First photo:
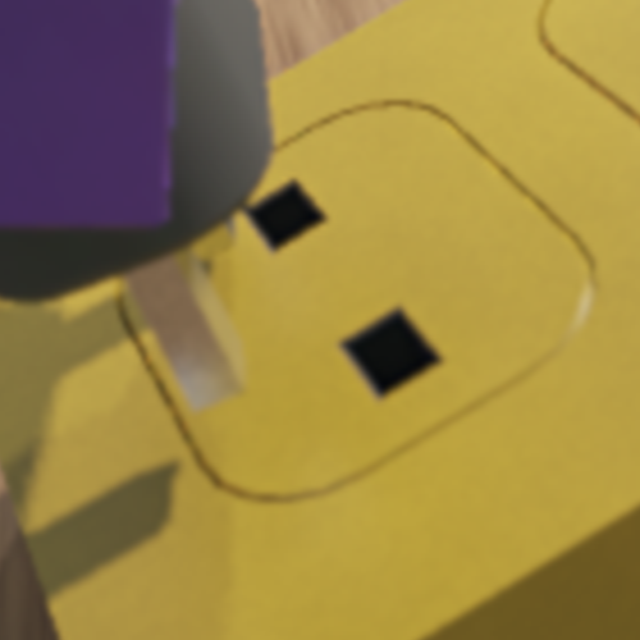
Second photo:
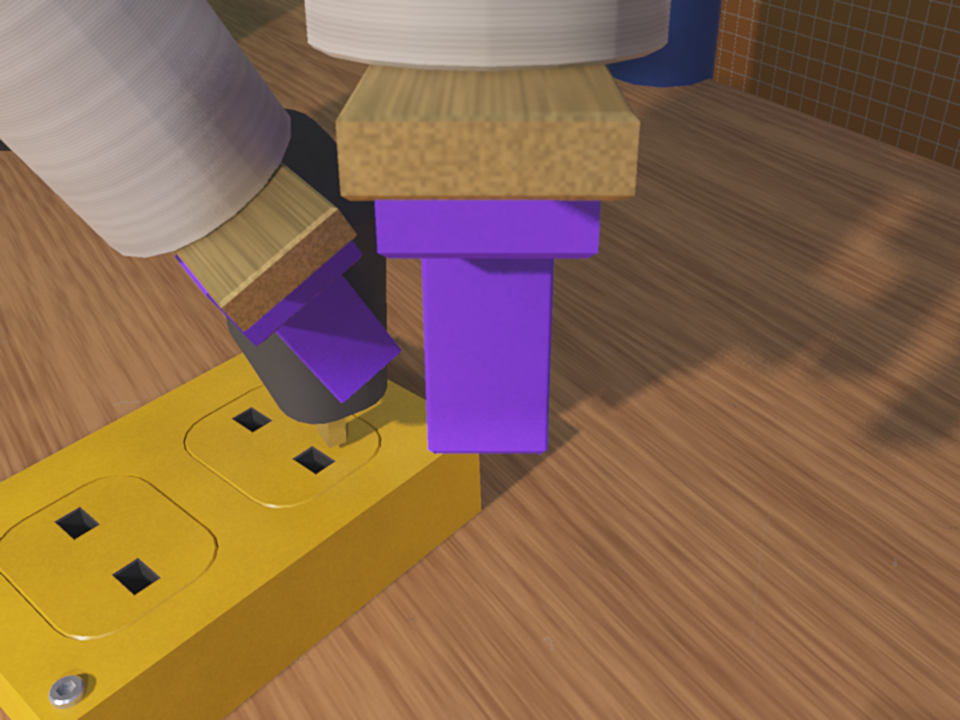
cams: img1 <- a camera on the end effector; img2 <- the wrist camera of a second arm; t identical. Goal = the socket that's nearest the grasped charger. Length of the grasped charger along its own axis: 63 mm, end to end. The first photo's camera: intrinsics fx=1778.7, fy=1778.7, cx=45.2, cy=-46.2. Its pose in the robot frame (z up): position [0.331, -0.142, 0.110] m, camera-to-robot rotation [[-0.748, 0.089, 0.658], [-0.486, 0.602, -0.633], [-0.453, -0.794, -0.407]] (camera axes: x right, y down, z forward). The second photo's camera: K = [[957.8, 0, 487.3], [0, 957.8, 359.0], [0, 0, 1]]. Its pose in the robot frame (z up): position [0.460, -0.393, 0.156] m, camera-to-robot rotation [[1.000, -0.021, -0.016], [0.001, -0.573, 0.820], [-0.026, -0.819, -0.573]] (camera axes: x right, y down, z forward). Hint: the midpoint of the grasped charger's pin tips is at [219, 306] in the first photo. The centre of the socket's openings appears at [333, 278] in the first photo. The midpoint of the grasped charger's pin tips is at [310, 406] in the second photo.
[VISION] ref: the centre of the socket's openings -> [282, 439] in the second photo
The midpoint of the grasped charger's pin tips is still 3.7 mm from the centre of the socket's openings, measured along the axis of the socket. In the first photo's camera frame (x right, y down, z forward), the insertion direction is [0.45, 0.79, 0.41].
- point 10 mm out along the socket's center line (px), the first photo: [283, 186]
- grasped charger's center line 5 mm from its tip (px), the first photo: [192, 254]
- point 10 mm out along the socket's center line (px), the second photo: [275, 403]
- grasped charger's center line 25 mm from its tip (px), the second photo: [302, 322]
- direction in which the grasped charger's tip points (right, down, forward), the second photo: [-0.06, 0.73, 0.68]
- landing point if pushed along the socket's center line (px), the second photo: [312, 419]
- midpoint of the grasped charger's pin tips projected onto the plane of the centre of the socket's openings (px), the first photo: [238, 339]
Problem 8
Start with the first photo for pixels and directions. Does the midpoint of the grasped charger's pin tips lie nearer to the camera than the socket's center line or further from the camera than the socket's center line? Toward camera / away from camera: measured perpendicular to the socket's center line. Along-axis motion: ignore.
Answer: nearer
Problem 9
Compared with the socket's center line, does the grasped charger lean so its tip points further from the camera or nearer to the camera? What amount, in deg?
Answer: 9° nearer
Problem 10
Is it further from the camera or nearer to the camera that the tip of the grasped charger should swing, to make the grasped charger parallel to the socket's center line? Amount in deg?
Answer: 9° further
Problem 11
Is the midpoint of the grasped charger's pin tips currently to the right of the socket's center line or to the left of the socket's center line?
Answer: left
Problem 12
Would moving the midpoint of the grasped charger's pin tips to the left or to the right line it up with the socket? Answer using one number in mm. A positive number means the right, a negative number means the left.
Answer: 9
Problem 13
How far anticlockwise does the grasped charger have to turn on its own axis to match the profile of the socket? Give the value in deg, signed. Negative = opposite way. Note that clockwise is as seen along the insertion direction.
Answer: 15
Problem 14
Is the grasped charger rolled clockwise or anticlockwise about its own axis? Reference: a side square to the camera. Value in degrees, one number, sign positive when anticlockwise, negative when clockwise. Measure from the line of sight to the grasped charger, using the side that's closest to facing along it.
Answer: -13
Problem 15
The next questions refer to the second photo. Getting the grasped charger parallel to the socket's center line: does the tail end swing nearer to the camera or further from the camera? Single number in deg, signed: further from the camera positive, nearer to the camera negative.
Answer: 9
